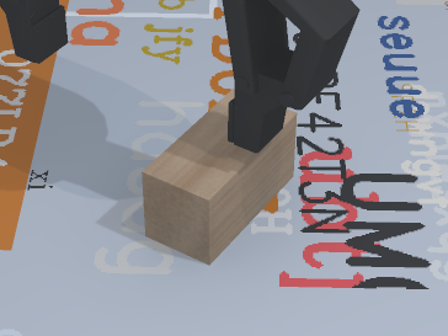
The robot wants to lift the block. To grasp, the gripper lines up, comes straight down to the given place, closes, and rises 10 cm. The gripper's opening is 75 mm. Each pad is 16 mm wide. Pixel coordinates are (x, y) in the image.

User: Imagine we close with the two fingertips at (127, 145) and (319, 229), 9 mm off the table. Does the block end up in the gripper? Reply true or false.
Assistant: true
